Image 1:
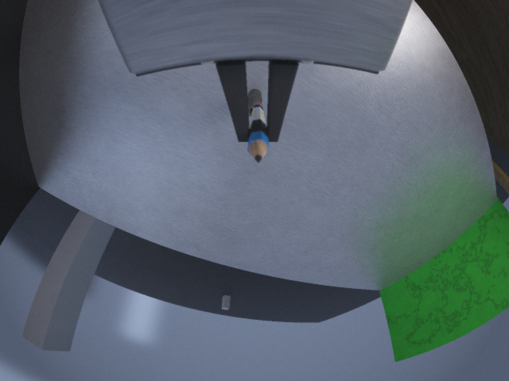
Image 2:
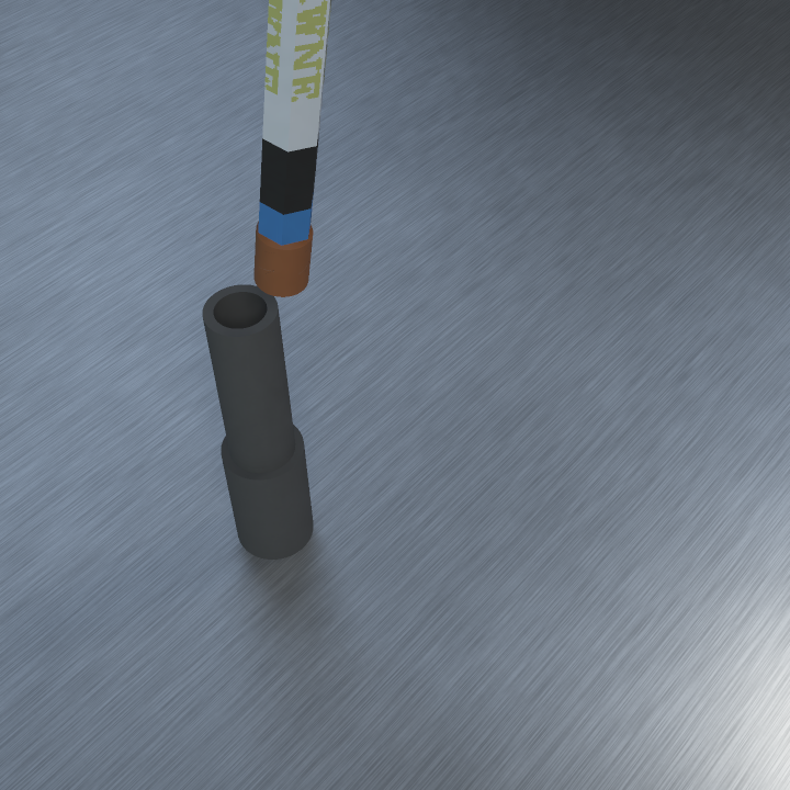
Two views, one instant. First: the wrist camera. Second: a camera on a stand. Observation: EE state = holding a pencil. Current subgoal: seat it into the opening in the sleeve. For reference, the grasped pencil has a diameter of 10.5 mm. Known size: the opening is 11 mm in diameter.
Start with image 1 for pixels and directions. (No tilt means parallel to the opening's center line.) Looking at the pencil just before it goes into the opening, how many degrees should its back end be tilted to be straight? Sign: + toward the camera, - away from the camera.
-8°
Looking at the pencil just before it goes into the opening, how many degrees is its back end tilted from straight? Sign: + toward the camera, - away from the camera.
+8°
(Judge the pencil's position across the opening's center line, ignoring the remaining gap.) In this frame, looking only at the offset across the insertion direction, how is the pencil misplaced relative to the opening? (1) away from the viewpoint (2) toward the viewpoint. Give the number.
2
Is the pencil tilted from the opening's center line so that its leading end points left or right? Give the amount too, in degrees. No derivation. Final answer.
0°
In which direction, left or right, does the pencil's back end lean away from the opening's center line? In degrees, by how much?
0°
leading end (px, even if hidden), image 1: (257, 105)
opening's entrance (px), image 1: (254, 111)
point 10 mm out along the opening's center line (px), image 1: (254, 114)
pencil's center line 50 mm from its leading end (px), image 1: (257, 115)
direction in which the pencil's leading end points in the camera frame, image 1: [0.01, -0.55, 0.84]
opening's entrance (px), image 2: (240, 310)
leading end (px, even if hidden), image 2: (281, 281)
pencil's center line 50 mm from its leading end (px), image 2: (297, 53)
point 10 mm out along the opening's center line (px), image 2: (234, 273)
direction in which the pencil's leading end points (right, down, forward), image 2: [-0.13, 0.64, 0.76]
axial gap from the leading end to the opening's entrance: 13.1 mm
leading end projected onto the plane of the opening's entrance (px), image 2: (286, 330)
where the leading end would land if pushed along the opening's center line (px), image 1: (257, 102)
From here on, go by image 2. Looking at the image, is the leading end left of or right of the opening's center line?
right
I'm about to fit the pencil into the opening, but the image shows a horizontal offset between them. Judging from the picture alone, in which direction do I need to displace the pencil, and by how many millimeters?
Left, 8.8 mm.
